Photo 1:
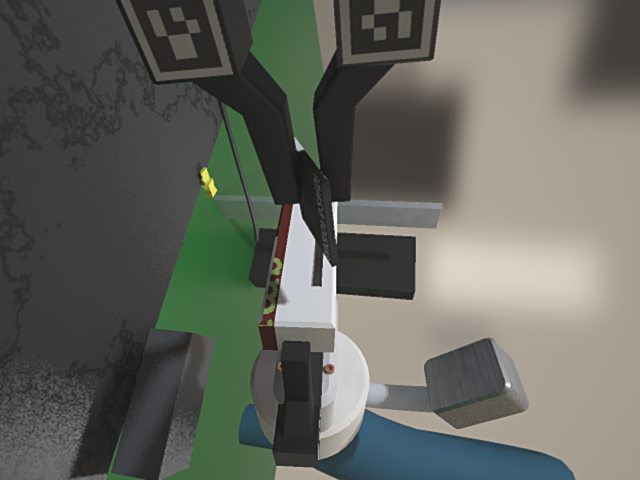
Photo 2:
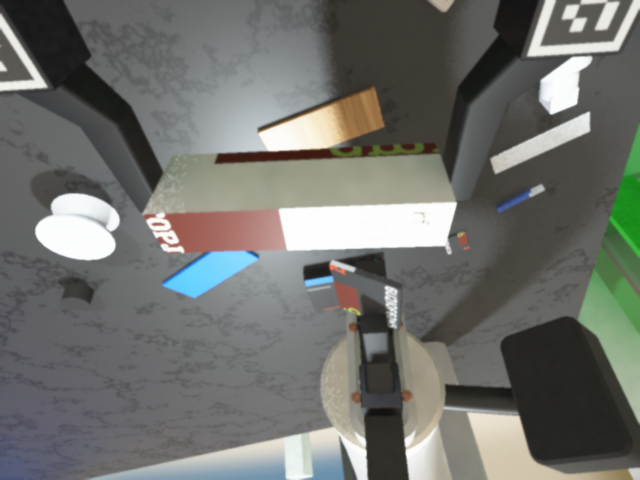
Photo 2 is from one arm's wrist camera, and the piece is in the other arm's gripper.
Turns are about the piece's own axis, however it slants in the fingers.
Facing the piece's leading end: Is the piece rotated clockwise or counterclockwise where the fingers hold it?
clockwise
